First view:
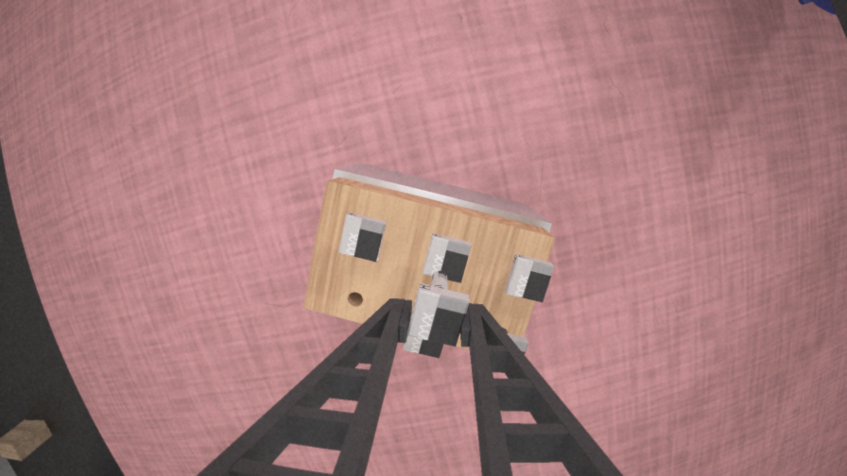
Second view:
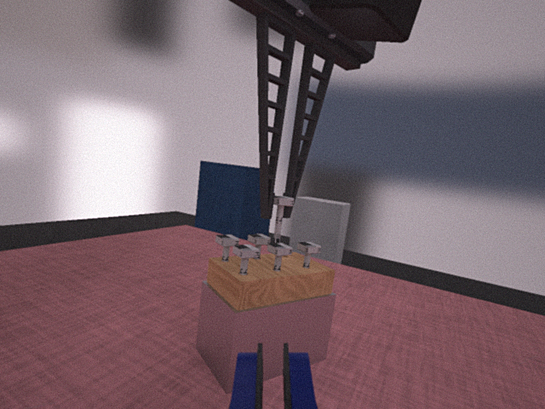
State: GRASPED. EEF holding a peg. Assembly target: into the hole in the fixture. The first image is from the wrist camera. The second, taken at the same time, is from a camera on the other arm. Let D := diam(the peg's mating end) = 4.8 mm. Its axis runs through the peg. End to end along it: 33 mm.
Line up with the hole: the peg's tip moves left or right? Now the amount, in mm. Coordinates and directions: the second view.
7.7 mm right

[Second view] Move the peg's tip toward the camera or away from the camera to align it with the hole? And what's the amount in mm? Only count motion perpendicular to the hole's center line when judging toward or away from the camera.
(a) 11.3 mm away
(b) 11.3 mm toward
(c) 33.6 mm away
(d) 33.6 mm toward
c

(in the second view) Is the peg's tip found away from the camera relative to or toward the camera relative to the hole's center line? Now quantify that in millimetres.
33.6 mm toward

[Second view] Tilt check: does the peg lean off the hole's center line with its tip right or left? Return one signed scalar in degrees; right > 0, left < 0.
1
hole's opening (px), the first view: (355, 299)
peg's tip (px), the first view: (439, 277)
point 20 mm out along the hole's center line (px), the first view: (343, 320)
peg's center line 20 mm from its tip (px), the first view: (438, 300)
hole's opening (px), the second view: (284, 256)
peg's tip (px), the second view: (276, 242)
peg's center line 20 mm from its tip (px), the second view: (279, 214)
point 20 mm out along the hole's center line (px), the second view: (287, 232)
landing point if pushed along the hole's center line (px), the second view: (273, 267)
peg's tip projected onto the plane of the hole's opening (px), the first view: (440, 262)

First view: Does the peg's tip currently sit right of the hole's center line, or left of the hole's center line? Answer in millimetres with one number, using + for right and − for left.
24.3

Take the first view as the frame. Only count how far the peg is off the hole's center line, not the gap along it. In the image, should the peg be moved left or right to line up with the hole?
Left
